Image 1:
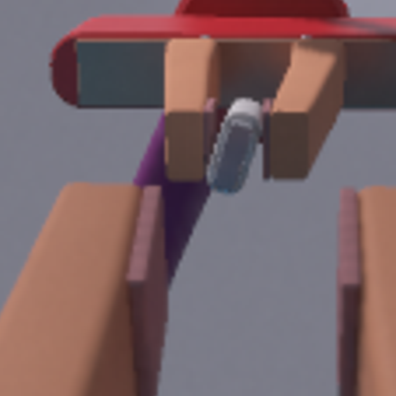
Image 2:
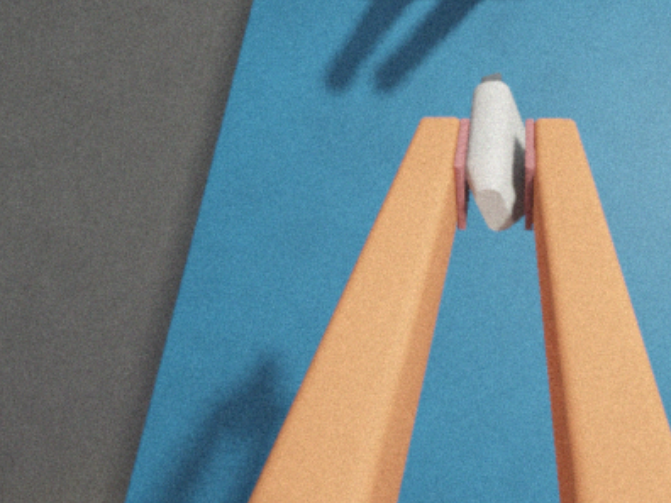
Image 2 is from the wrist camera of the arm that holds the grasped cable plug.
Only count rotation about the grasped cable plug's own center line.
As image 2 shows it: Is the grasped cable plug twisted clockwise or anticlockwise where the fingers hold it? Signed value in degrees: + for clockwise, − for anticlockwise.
-18
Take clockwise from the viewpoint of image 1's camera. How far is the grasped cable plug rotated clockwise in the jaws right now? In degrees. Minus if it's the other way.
+18
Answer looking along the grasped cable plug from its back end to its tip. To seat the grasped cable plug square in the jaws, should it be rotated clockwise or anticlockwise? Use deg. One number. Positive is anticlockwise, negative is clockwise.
-18
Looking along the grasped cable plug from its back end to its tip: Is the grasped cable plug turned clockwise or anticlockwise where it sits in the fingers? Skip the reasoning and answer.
anticlockwise
